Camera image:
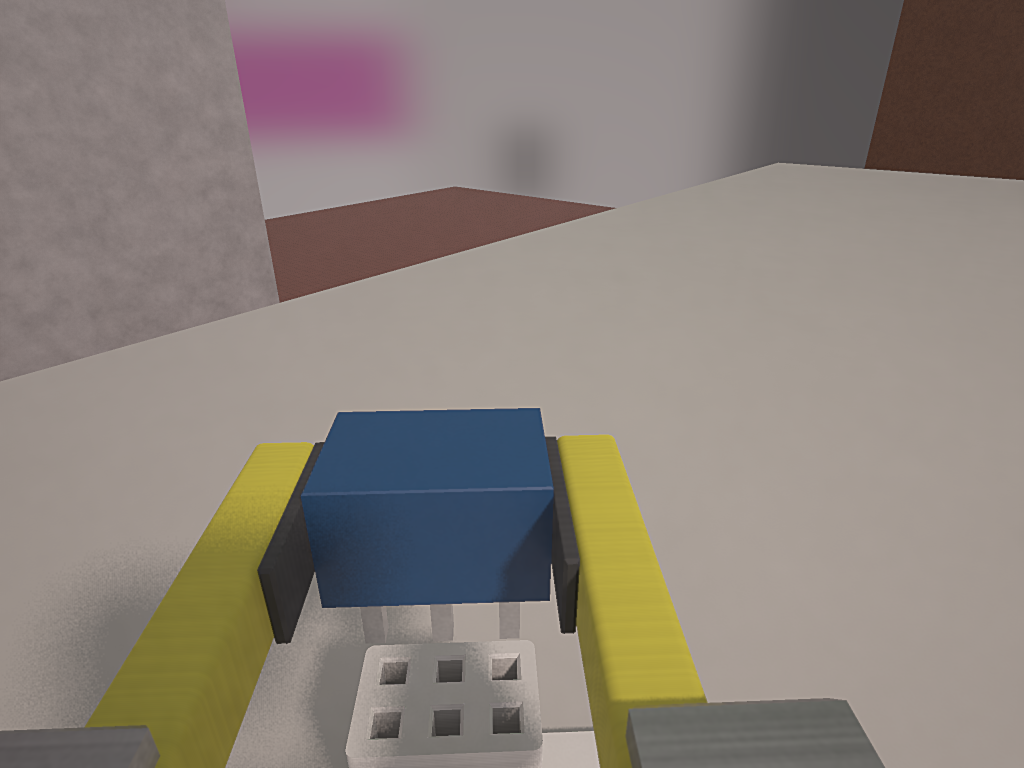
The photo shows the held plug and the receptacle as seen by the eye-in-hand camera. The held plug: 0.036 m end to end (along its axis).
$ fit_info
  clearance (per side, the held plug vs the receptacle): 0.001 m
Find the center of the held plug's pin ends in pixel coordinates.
(445, 607)

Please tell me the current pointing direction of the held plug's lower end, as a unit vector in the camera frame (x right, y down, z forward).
[0.00, 0.90, 0.44]

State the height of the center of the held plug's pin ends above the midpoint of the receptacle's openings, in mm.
24.2

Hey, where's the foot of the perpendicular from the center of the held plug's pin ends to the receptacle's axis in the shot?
(441, 607)

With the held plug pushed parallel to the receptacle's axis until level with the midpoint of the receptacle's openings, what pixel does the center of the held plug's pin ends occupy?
(451, 692)

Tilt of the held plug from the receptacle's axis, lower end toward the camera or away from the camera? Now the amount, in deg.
0°

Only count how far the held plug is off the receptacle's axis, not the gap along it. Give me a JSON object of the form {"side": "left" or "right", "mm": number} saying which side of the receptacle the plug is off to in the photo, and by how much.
{"side": "right", "mm": 0.8}

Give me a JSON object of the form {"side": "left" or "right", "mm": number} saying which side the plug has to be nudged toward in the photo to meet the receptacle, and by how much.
{"side": "left", "mm": 0.8}

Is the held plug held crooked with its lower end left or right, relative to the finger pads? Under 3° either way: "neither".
neither

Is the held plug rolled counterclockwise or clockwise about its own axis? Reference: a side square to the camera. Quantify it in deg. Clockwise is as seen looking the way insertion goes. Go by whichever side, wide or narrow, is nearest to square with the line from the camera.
6° clockwise
